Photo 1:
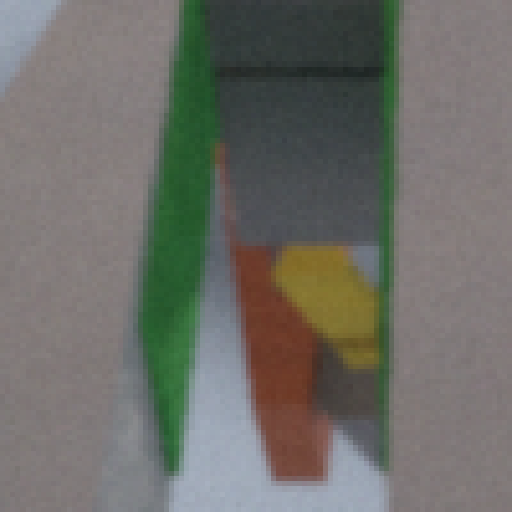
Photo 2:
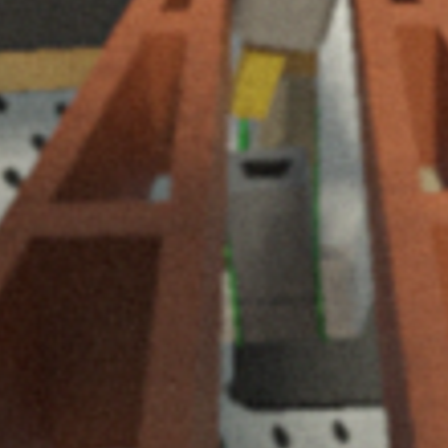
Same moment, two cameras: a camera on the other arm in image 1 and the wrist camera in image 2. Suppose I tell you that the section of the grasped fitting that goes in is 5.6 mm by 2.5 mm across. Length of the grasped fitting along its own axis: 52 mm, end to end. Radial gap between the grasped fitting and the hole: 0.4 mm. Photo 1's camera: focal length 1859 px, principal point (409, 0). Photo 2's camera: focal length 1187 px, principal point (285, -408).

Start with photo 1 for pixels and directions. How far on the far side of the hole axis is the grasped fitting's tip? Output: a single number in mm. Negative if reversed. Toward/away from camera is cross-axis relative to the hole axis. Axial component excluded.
2.8
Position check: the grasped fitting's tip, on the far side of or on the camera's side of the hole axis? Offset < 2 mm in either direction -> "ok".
far side
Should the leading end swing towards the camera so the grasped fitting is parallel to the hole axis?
no
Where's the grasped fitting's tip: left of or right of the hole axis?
left
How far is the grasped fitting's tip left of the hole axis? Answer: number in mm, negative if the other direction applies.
0.8
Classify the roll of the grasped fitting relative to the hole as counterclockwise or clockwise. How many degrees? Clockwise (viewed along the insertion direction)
counterclockwise, 7°
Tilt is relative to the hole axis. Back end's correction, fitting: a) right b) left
b
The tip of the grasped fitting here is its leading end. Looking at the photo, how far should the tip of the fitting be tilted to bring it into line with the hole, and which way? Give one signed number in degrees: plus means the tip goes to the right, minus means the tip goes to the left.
19°
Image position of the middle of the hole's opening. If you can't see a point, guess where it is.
(316, 199)
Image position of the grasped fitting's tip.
(309, 260)
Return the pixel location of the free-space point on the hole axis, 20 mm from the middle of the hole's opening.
(329, 363)
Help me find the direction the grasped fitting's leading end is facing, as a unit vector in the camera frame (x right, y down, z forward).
[-0.33, -0.56, -0.76]
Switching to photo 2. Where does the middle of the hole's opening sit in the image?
(266, 168)
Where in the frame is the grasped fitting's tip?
(247, 110)
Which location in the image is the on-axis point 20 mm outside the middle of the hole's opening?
(251, 30)
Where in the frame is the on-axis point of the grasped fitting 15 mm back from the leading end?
(276, 15)
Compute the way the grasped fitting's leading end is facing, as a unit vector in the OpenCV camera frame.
[-0.23, 0.90, 0.36]
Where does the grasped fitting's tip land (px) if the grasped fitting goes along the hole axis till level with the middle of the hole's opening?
(256, 184)
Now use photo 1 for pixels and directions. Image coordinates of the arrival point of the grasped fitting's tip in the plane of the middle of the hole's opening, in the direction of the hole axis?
(301, 166)
